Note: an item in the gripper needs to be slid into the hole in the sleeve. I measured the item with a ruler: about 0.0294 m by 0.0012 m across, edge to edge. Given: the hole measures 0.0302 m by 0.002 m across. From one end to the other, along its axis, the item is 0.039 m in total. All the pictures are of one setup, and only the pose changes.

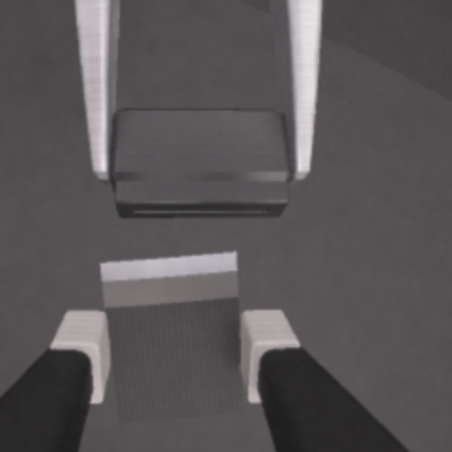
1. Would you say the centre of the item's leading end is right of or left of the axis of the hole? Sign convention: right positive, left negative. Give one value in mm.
-7.6
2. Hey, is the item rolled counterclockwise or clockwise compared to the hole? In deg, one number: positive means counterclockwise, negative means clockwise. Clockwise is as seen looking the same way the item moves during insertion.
0.0
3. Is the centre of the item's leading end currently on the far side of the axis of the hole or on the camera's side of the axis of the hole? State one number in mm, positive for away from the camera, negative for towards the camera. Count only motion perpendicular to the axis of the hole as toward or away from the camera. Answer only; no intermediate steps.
0.0
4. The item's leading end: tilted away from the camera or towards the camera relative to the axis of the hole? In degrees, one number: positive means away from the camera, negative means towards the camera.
-25.9
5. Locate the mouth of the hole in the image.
(201, 210)
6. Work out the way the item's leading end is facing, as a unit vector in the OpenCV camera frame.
[-0.08, -1.00, -0.04]

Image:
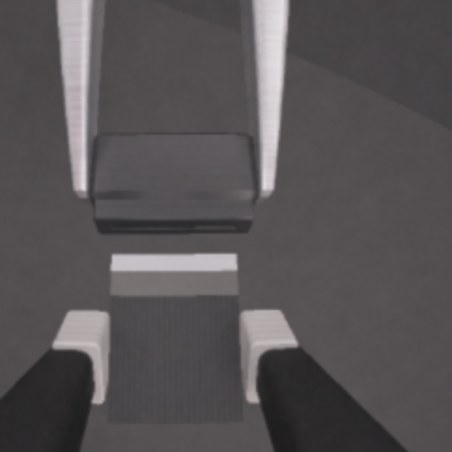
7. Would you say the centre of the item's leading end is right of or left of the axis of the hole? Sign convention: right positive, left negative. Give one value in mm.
0.0
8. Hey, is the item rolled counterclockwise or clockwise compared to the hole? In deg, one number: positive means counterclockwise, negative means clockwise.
0.0
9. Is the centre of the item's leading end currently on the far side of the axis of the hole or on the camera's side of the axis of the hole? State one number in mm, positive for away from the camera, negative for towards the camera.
0.0
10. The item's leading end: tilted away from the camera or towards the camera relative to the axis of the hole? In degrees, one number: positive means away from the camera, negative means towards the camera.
0.0
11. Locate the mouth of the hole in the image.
(173, 227)
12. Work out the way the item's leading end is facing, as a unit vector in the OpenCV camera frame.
[0.00, -0.90, 0.44]

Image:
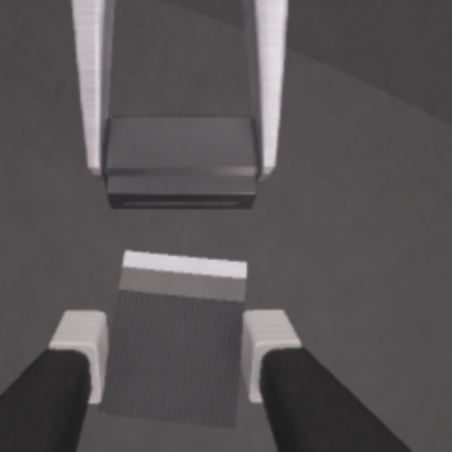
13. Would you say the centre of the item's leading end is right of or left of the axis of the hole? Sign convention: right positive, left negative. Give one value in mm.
0.8
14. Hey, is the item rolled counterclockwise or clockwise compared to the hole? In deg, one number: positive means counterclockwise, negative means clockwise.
1.7
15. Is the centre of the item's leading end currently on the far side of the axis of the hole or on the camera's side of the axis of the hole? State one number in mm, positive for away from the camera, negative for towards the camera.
-2.3
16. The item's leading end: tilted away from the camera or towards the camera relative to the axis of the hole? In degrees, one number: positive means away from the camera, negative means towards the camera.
6.2
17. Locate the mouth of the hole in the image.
(181, 202)
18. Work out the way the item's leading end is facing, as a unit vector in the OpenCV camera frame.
[0.12, -0.84, 0.53]

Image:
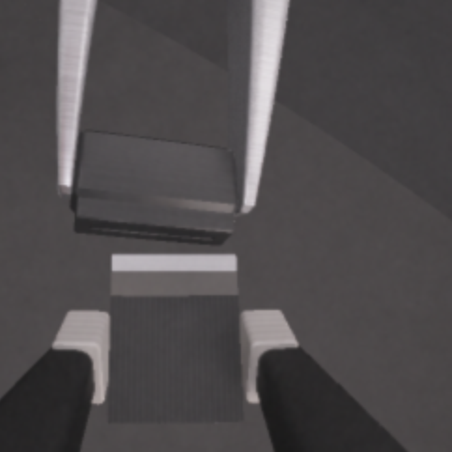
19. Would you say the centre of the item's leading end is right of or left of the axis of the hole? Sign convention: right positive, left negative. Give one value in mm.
4.8
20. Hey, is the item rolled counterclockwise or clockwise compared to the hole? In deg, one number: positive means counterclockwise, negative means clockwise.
13.9
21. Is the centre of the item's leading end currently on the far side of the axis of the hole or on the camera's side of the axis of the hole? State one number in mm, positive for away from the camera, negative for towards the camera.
1.2
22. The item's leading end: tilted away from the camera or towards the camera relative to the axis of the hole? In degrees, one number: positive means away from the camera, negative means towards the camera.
1.3
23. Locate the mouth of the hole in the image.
(153, 233)
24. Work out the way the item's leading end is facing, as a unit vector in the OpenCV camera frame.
[-0.01, -0.88, 0.48]

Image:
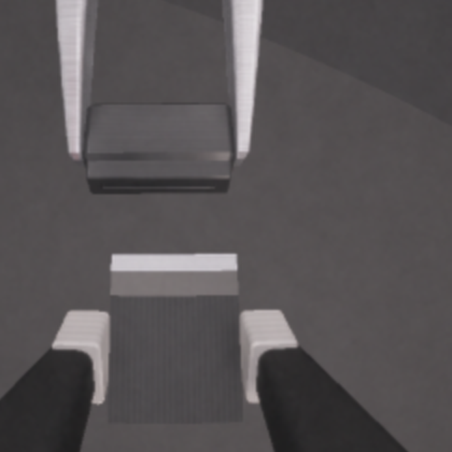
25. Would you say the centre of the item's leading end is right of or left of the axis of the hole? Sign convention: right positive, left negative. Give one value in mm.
3.9
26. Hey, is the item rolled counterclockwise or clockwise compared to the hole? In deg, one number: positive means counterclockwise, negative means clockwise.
0.0
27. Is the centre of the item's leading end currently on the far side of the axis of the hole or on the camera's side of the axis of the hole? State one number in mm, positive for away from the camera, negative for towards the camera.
-6.5
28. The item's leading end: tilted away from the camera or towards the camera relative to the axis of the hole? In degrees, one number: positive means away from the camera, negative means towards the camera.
0.0
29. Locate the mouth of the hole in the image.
(158, 186)
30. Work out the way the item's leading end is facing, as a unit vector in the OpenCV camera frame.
[0.00, -0.90, 0.44]

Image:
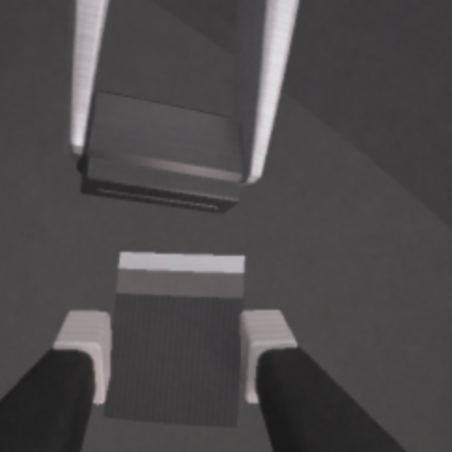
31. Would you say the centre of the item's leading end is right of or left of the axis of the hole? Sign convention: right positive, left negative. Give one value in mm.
5.0
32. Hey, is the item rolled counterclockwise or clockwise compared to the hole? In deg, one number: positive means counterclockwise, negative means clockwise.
26.3
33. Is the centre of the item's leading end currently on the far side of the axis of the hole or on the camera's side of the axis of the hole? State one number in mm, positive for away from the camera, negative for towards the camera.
2.9
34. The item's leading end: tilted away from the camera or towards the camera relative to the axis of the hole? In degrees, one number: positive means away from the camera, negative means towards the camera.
1.1
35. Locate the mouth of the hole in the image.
(161, 197)
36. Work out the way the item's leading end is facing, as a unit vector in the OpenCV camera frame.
[0.08, -0.91, 0.42]

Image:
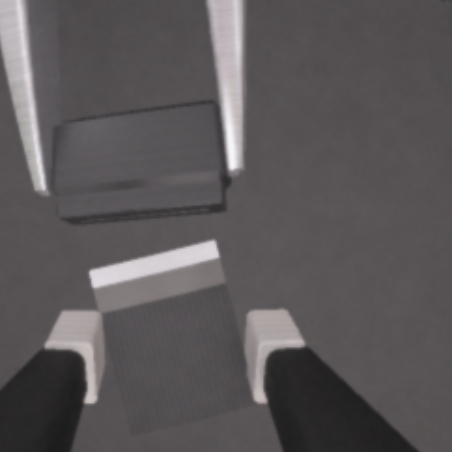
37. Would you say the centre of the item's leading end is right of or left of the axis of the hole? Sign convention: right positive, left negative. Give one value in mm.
2.0
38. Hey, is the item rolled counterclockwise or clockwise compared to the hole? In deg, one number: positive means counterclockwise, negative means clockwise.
-12.4
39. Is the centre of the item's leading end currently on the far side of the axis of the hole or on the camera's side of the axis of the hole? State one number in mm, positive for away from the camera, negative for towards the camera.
1.9
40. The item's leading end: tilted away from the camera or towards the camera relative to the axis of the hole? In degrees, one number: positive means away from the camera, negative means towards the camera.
-0.9
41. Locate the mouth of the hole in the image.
(141, 215)
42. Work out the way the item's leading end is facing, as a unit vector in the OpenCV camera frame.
[-0.24, -0.94, 0.23]

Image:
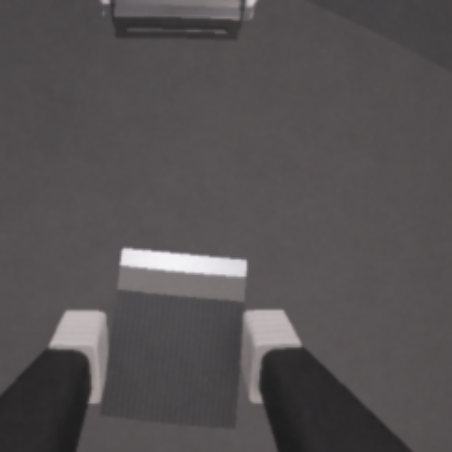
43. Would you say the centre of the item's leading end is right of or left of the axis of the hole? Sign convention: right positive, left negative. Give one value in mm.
3.2
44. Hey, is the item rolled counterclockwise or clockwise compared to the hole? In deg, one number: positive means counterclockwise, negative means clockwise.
0.0
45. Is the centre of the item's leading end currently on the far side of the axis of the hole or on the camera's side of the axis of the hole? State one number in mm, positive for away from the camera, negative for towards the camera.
5.0
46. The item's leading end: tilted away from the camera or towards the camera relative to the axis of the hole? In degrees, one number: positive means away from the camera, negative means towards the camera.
0.0
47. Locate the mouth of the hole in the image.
(176, 28)
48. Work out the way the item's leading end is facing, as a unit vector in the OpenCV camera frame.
[0.10, -0.89, 0.44]
